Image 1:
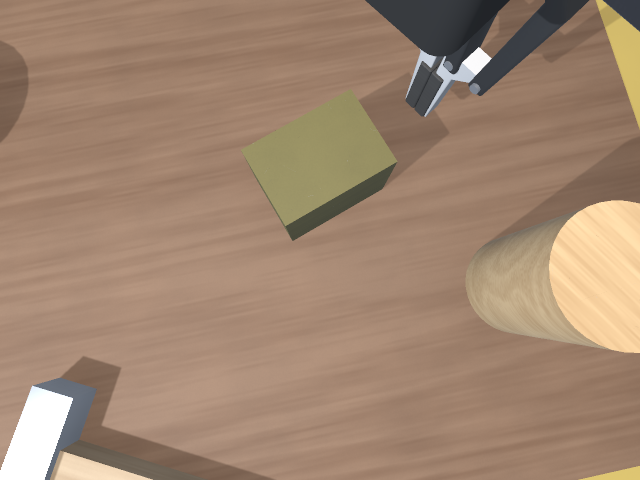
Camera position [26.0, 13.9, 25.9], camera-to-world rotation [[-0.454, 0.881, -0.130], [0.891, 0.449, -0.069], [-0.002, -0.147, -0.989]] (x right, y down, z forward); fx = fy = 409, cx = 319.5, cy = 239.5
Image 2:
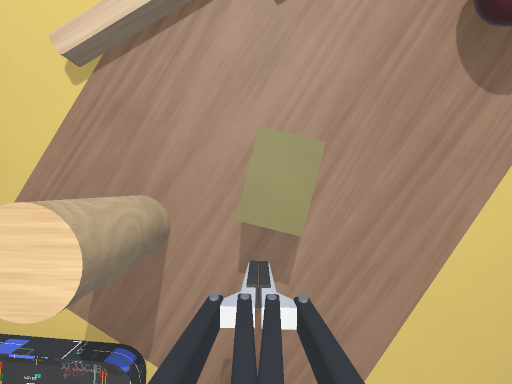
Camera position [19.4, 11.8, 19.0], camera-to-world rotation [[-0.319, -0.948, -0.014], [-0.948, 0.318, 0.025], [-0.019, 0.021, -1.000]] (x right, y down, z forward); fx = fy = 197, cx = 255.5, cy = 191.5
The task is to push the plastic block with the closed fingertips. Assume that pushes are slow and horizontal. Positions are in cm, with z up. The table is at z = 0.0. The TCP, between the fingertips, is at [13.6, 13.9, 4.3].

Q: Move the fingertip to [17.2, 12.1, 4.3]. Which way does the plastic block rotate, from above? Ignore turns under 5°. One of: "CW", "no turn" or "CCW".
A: no turn
